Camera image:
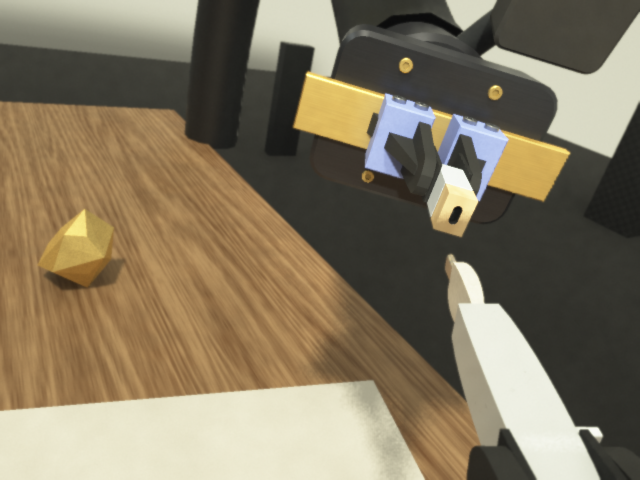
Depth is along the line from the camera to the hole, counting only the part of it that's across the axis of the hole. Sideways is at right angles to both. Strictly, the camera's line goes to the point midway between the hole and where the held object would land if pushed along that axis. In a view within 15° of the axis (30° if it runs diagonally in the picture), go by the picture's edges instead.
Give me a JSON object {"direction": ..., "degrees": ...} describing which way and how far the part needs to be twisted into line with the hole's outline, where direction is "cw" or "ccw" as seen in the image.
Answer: {"direction": "cw", "degrees": 14}
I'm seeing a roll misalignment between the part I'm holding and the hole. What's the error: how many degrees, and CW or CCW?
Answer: 14° CCW
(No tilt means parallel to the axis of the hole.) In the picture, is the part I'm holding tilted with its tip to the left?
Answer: Yes
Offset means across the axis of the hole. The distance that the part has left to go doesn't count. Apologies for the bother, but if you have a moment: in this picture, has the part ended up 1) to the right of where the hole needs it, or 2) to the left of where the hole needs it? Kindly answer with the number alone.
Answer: 2
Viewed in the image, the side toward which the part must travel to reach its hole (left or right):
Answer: Right
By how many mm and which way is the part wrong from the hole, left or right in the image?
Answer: 4.8 mm left
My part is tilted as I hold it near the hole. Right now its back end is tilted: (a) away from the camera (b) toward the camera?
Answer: a
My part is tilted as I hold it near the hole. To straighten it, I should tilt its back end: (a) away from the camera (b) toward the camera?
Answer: b
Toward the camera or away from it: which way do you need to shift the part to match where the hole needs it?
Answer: Toward
